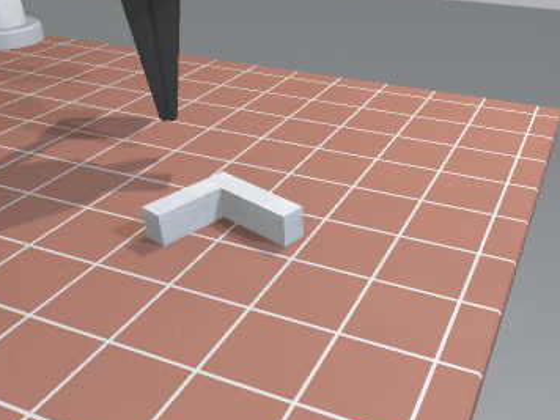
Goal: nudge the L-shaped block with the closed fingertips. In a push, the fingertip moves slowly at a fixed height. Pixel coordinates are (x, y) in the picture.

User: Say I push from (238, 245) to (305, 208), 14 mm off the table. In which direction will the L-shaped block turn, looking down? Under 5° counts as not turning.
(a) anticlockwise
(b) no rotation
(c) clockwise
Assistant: a
